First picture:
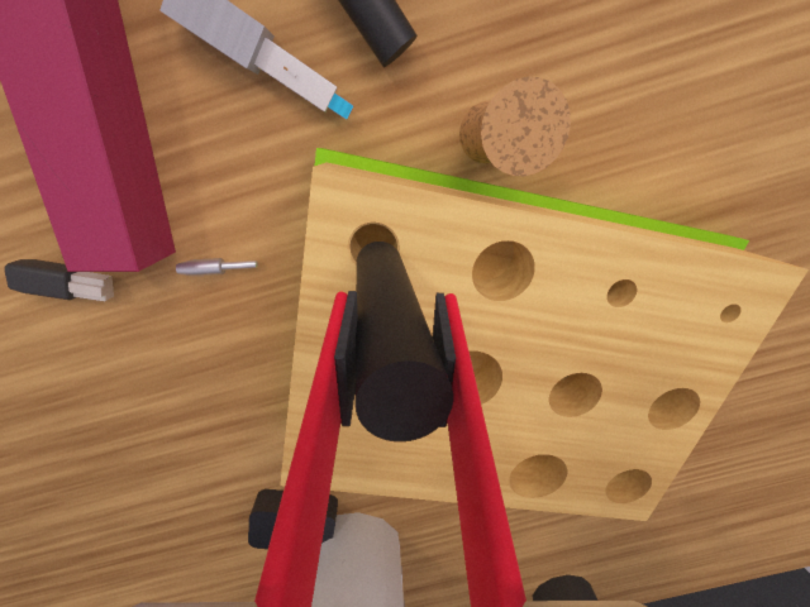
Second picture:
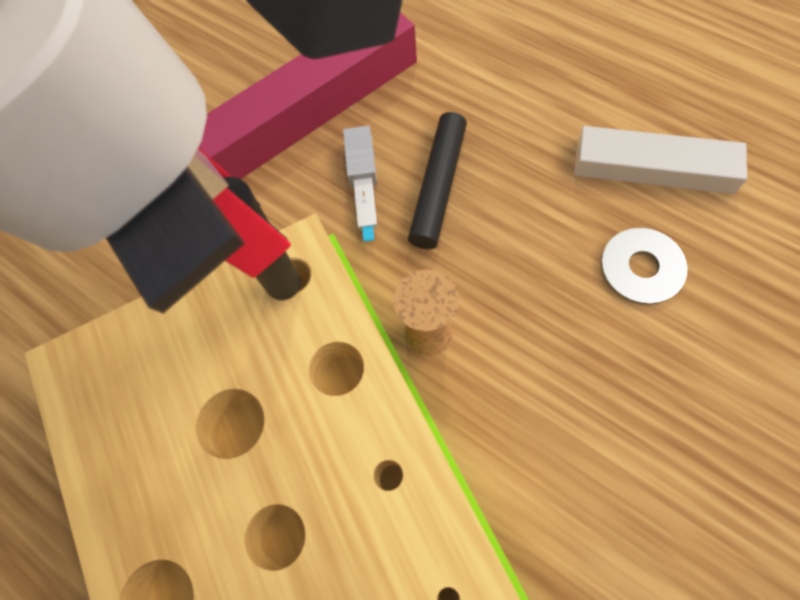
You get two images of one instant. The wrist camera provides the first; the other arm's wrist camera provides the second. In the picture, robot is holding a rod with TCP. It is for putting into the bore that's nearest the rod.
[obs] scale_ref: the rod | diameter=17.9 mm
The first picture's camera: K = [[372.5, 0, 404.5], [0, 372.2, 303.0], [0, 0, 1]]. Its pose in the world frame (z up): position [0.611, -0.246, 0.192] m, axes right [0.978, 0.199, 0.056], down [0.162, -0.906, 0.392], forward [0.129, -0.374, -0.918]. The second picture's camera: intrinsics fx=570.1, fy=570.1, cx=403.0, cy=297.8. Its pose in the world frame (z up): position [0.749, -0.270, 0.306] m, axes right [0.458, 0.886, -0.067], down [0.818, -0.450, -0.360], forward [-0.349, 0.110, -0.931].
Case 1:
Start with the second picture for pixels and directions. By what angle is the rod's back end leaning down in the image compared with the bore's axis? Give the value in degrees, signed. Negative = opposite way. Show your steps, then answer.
Tip at (283, 283)
20 mm back along its center line: (273, 268)
If it were straight, that would be at (271, 266)
The difference has a component of 2.0 px down in the image
At about 1.99 px/mm, that's 2.0 / 1.99 = 1.0 mm
Its back end leans asin(1.0 / 20) = 3° that way, so its tip points up in the image
=> +3
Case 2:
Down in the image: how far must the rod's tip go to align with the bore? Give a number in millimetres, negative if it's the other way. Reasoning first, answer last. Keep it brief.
Tip at (283, 283), bore at (291, 275)
Gap along the axis ≈ 2.3 mm
Pushed straight in, it lands at (284, 285)
Its miss has a component of 9.4 px down in the image
Scale that way ≈ 1.85 px/mm
Offset = 9.4 / 1.85 = 5.1 mm
=> -5.1
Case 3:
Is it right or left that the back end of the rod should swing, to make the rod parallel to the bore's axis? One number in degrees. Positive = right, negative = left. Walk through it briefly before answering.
Tip at (283, 283)
20 mm back along its center line: (273, 268)
If it were straight, that would be at (271, 266)
The difference has a component of 1.7 px right
At about 2.14 px/mm, that's 1.7 / 2.14 = 0.8 mm
Its back end leans asin(0.8 / 20) = 2° that way, so its tip points left
=> -2
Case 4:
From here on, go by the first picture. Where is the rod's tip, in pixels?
(379, 263)
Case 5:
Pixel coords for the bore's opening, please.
(373, 248)
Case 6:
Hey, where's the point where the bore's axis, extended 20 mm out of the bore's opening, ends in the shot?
(372, 263)
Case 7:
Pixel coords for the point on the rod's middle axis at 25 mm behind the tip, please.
(383, 285)
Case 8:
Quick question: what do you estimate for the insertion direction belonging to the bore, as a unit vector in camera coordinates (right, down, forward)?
[-0.06, -0.39, 0.92]
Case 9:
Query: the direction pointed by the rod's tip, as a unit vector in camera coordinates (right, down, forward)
[-0.12, -0.39, 0.91]
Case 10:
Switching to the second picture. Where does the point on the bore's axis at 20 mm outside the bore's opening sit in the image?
(280, 258)
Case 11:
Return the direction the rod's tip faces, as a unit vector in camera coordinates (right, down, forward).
[0.03, 0.31, 0.95]
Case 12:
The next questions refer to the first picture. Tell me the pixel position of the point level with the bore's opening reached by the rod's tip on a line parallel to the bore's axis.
(379, 261)
